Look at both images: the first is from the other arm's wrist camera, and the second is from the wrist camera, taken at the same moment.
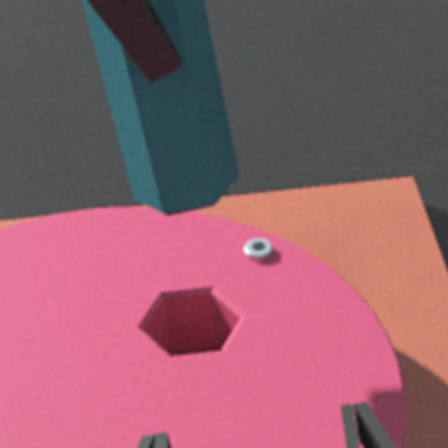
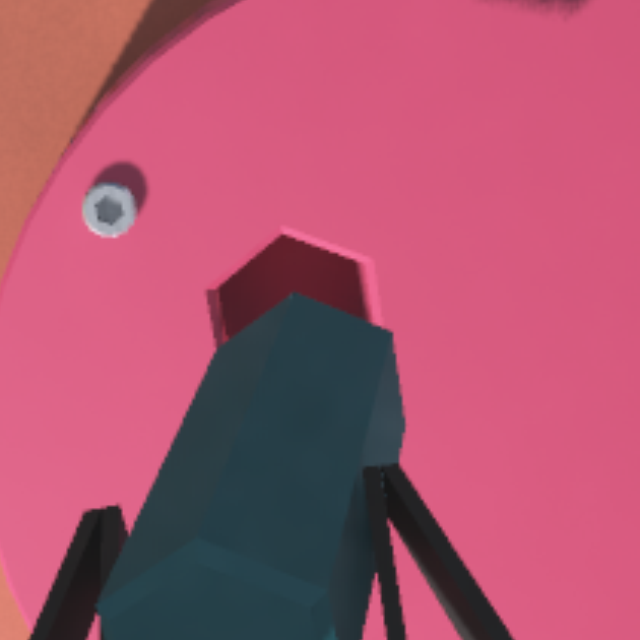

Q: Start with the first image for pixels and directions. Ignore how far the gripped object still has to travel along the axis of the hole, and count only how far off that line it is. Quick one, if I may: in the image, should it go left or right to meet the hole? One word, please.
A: left
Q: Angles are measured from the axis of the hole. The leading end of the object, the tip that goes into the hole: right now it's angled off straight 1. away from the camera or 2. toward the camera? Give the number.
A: 2
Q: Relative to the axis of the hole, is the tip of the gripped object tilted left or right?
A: Right
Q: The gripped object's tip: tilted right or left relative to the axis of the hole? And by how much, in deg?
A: 8° right
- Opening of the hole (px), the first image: (191, 320)
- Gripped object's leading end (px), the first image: (188, 194)
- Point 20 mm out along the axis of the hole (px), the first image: (184, 246)
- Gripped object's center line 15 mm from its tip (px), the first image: (171, 119)
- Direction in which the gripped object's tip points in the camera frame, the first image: [0.18, 0.77, 0.61]
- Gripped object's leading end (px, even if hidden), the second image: (312, 382)
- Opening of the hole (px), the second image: (296, 321)
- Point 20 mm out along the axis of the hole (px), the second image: (306, 364)
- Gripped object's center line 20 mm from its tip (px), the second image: (282, 474)
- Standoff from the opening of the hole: 0.0328 m
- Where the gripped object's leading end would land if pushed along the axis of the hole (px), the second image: (295, 308)
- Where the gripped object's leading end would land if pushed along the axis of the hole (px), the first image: (199, 320)
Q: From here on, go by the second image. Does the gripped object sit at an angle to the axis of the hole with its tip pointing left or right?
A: Right
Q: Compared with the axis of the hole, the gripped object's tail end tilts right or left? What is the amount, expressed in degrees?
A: 11° left
